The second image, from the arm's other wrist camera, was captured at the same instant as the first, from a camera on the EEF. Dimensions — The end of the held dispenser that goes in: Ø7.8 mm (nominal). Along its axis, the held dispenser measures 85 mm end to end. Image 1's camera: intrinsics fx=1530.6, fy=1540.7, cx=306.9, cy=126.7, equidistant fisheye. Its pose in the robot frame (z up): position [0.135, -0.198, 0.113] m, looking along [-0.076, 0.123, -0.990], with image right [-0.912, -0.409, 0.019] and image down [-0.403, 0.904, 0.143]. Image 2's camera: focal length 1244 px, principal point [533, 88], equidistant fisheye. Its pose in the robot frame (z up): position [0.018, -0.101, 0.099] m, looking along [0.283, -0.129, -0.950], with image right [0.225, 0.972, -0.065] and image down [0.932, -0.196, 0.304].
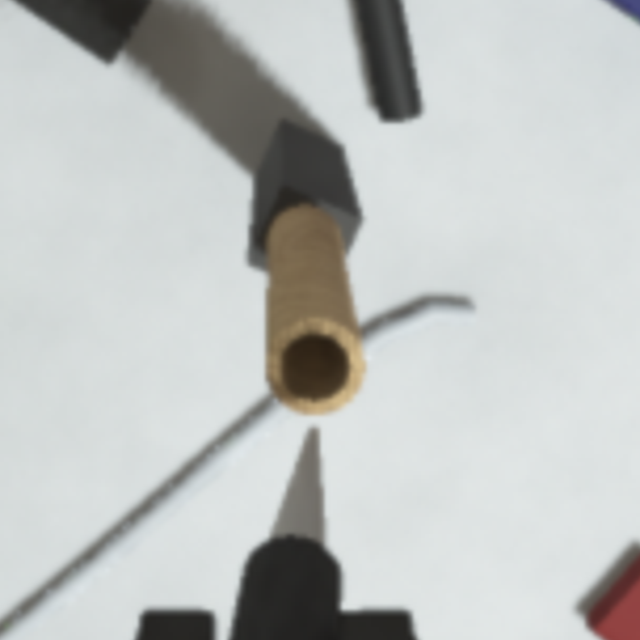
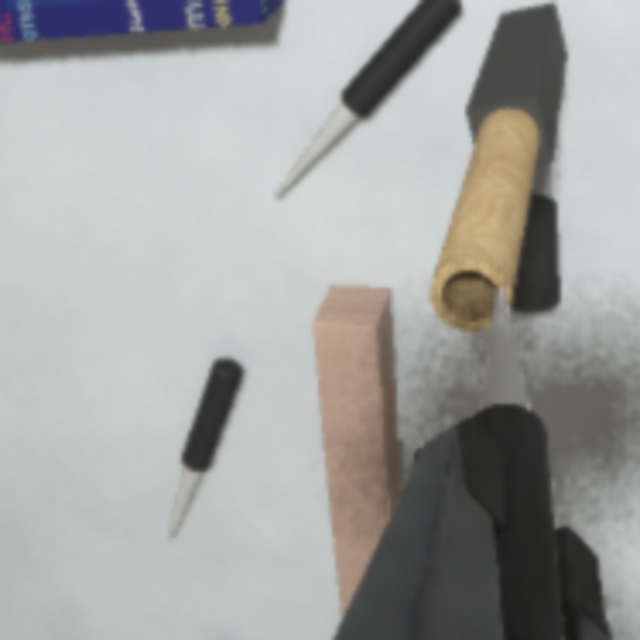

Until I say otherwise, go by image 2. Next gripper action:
Tilt the held dispenser's tail end 6 degrees left, pivoting on its leading end. Shift the held dispenser 0.0048 m left and 0.0050 m to the far side. Then push it straight in.
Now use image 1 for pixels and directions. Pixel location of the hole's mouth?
[315, 367]
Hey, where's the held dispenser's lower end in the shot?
[313, 430]
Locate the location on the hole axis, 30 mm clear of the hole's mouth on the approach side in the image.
[321, 444]
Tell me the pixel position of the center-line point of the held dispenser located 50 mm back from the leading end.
[286, 624]
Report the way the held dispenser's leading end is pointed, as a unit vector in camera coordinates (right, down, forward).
[0.06, -0.21, 0.98]
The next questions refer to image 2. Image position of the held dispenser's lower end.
[501, 292]
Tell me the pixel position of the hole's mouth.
[470, 296]
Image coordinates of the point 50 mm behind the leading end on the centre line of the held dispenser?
[506, 480]
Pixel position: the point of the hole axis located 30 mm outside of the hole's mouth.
[447, 390]
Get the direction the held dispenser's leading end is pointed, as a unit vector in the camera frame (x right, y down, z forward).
[-0.04, -0.32, 0.94]
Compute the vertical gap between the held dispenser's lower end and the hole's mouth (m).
0.0058 m
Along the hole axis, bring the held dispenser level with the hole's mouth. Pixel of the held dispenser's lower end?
[504, 276]
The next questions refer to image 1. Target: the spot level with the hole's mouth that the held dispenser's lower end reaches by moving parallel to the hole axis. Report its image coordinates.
[312, 416]
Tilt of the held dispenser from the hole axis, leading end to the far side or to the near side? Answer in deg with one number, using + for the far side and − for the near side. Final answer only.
-4
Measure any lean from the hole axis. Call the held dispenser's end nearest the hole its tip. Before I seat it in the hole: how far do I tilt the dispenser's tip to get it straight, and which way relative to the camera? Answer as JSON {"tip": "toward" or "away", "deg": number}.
{"tip": "away", "deg": 4}
